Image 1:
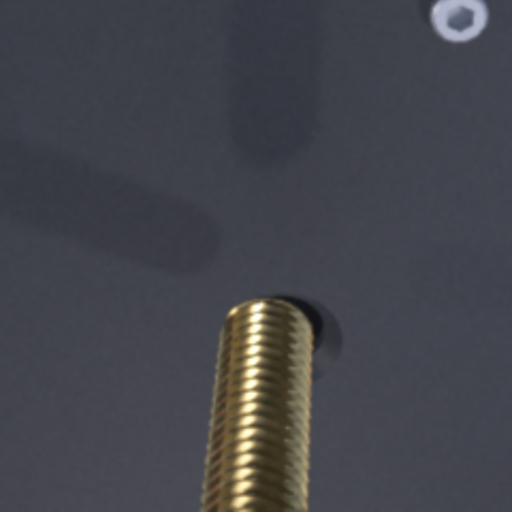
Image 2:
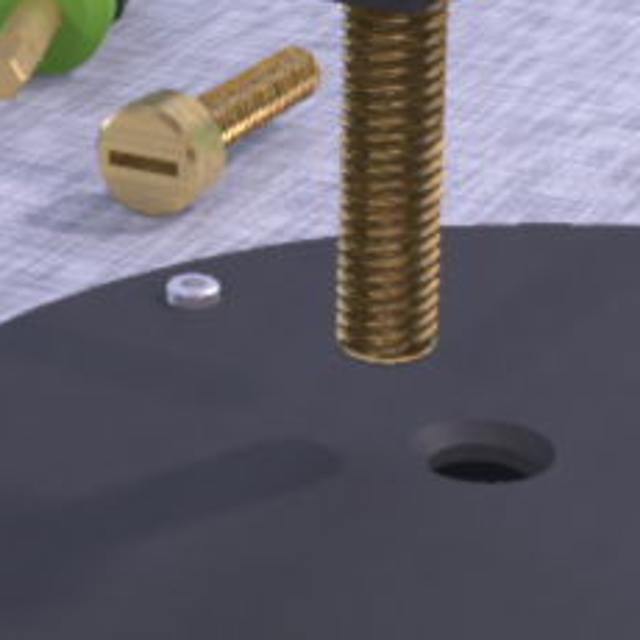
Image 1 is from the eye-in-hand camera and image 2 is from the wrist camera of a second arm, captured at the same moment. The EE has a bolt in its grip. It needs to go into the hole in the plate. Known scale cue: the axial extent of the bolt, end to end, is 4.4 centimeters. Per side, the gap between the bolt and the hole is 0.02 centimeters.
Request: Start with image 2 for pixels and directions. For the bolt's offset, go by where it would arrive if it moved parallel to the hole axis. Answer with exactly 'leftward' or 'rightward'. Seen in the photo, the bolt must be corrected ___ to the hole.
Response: rightward

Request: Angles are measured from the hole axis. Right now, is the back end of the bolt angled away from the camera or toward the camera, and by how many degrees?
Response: Toward the camera, 4 degrees

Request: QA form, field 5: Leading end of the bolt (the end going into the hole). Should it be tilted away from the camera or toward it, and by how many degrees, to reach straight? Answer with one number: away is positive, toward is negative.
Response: -4°

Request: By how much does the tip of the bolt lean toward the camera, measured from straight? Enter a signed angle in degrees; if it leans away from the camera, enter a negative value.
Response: -4°

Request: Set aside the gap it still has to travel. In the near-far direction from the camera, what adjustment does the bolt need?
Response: Move it nearer the camera.

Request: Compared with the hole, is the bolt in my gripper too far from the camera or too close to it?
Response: It's too far from the camera.

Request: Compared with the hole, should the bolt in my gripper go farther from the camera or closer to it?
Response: It should go closer to the camera.
